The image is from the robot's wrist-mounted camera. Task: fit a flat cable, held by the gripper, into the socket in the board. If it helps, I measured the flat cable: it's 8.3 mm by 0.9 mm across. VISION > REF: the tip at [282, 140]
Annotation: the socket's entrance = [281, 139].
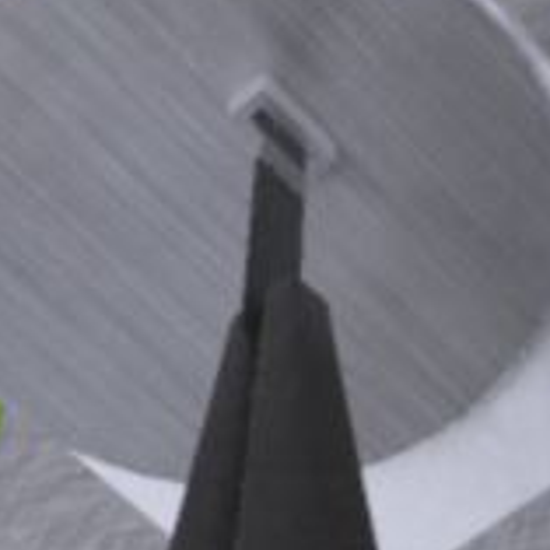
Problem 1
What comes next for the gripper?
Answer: It's lined up and straight, so push it straight in.

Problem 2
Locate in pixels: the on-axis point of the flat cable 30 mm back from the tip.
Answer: [274, 266]

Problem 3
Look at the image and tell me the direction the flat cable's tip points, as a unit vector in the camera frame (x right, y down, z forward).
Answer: [-0.09, -0.47, 0.88]

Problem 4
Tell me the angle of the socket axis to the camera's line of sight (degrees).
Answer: 28°

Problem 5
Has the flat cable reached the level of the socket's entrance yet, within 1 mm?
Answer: Yes

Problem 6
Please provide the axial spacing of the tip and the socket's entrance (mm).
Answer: 0.6 mm

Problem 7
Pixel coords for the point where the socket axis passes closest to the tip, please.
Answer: [281, 141]

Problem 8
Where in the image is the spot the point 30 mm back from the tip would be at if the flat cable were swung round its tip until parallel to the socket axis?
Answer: [274, 266]

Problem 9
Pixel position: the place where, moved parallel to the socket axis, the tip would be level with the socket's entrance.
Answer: [282, 137]
